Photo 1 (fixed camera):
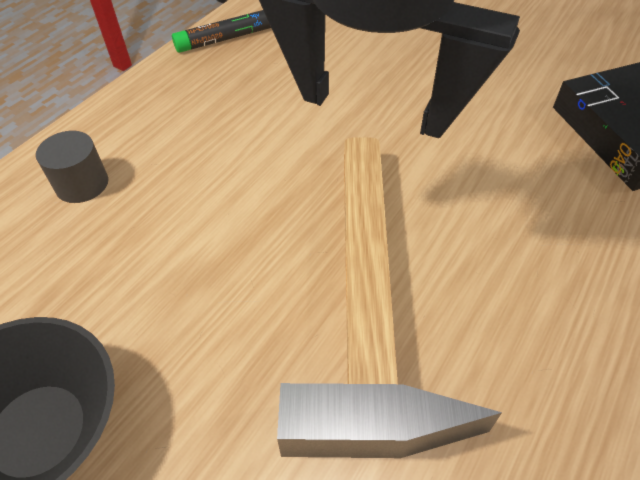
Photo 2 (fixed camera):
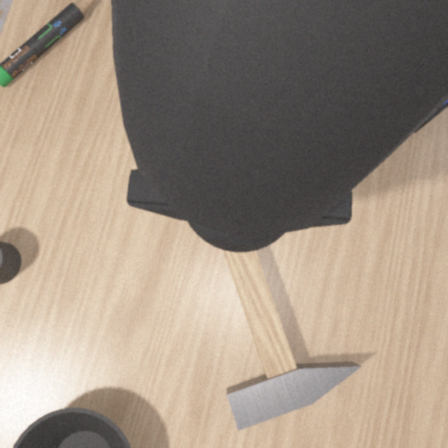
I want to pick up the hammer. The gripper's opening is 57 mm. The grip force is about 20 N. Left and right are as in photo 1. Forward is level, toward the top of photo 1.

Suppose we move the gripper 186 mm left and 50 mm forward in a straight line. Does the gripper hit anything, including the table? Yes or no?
No
